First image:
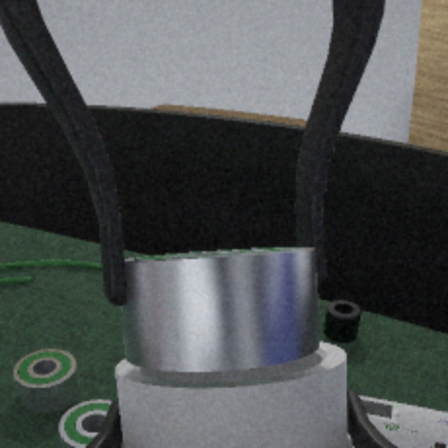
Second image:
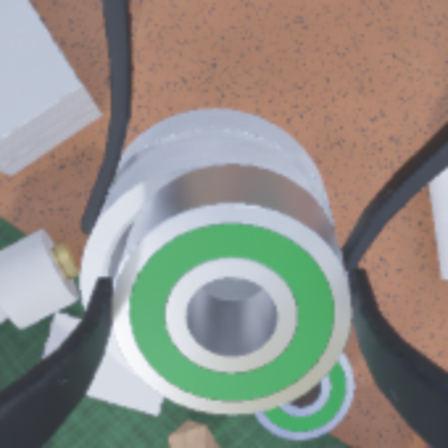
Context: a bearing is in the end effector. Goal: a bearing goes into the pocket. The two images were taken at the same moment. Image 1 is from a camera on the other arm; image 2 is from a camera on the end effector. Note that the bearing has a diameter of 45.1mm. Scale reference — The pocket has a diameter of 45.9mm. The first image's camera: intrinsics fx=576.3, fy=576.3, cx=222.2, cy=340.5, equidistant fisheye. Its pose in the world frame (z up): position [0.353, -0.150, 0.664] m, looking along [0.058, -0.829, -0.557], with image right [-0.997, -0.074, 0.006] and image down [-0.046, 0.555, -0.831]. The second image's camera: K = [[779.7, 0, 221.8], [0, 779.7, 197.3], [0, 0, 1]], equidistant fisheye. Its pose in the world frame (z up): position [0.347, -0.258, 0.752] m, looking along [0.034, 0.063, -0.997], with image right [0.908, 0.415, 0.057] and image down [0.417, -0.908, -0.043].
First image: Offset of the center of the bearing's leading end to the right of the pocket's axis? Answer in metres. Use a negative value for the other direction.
-0.0018
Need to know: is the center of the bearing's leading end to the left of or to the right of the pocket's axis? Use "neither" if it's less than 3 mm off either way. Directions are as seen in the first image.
neither
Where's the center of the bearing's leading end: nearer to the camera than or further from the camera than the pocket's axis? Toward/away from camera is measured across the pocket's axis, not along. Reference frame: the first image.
Nearer
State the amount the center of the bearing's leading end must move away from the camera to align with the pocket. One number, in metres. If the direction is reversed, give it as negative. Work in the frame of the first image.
0.0096
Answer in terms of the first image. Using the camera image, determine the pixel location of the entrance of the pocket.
(230, 357)
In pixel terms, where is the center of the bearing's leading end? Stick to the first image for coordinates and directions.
(222, 348)
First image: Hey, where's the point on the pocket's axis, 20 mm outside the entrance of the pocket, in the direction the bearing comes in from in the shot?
(225, 278)
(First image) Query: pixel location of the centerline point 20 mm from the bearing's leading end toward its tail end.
(216, 262)
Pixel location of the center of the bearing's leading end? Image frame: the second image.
(232, 265)
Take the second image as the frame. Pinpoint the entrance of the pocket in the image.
(210, 291)
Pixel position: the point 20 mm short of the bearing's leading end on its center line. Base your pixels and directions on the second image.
(231, 312)
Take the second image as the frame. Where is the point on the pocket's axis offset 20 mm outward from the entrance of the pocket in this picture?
(206, 338)
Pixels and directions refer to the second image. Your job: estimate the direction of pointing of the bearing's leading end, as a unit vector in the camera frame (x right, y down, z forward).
[0.02, -0.36, 0.93]
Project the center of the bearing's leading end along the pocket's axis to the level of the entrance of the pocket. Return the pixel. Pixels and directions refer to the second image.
(232, 256)
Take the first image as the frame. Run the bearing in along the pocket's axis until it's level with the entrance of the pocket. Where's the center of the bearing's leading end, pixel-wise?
(223, 366)
